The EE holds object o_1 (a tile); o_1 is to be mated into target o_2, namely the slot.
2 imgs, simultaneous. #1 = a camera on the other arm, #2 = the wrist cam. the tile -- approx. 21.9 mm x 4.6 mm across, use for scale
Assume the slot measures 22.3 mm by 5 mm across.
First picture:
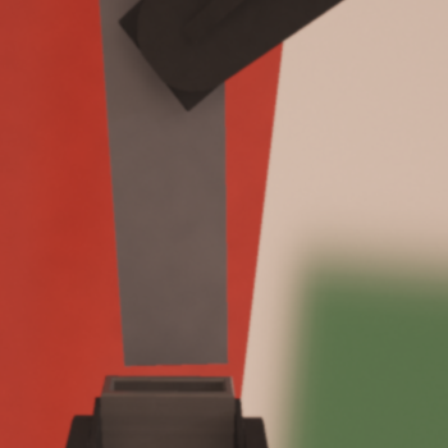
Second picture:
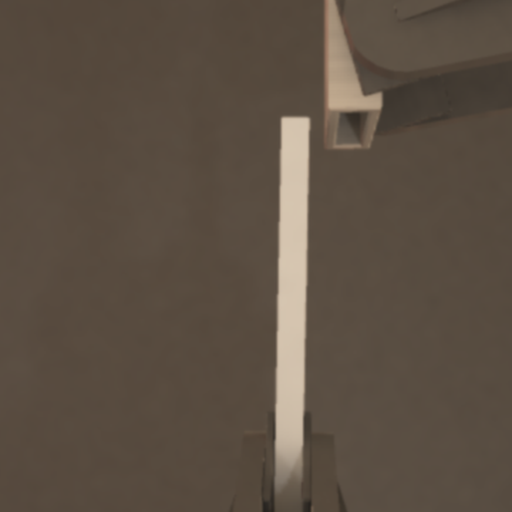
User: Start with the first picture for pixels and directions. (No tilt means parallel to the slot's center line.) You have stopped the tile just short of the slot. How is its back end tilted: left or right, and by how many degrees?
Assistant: Left, 2°
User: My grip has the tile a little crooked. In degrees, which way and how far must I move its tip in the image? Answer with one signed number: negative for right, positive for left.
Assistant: 2°
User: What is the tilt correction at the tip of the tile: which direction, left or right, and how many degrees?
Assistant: Left, 2°
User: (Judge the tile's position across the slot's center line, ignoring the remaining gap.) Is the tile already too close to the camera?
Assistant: No
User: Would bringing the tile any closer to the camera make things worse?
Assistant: No
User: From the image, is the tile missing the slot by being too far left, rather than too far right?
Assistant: No
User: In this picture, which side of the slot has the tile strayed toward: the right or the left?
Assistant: It has strayed toward the right.
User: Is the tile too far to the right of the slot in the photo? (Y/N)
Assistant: Y
